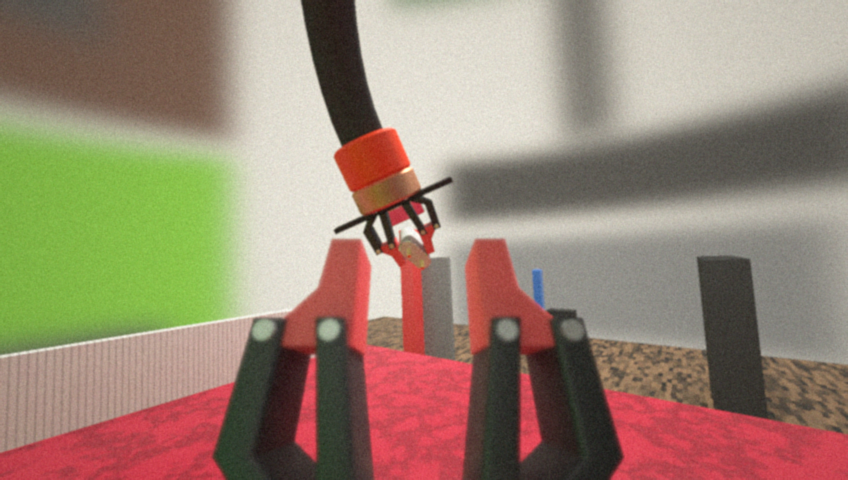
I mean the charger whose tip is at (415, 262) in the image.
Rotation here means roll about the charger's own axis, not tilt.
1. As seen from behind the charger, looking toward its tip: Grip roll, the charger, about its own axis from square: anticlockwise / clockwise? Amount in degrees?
clockwise, 22°
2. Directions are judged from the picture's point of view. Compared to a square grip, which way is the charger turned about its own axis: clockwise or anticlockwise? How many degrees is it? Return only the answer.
anticlockwise, 22°
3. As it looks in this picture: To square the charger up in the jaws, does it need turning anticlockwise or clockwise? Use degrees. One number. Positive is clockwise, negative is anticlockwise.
+22
